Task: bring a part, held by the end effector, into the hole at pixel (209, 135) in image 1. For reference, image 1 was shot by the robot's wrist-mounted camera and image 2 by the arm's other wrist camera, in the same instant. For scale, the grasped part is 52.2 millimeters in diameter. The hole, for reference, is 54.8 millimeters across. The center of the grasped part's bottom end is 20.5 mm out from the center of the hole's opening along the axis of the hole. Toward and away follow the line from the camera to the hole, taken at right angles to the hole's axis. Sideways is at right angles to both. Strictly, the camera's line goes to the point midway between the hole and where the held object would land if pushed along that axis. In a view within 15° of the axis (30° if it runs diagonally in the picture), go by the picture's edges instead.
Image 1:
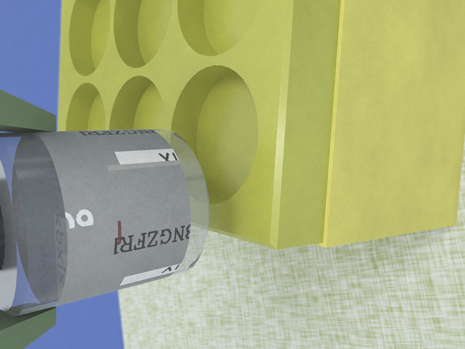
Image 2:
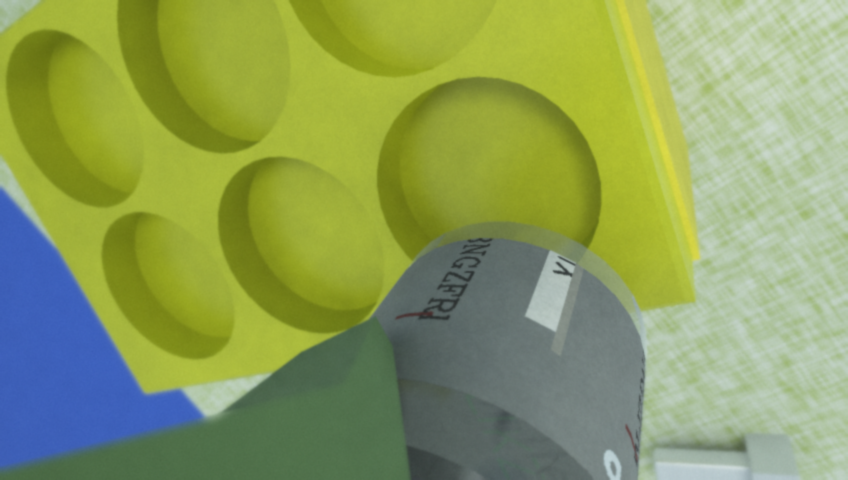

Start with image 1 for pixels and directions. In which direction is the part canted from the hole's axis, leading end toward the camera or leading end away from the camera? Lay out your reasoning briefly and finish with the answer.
If it were straight, the part would be seen about 56° from end-on
It's seen about 59° from end-on
Its tail end leans 59 - 56 = 3° away from the camera, so its leading end points toward the camera
Answer: Toward

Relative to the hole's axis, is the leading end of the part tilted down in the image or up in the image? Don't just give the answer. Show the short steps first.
Leading end at [170, 201]
50 mm back along its center line: [24, 221]
If it were straight, that would be at [26, 207]
The difference has a component of 14.3 px down in the image
At about 3.41 px/mm, that's 14.3 / 3.41 = 4.2 mm
Its tail end leans asin(4.2 / 50) = 5° that way, so its leading end points up in the image
Answer: Up
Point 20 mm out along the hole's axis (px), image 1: [167, 132]
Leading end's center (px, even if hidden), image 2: [516, 326]
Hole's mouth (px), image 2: [481, 195]
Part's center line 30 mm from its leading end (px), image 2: [475, 431]
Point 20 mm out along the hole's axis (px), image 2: [454, 226]
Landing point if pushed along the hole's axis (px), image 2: [535, 283]
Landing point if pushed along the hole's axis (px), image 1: [213, 199]
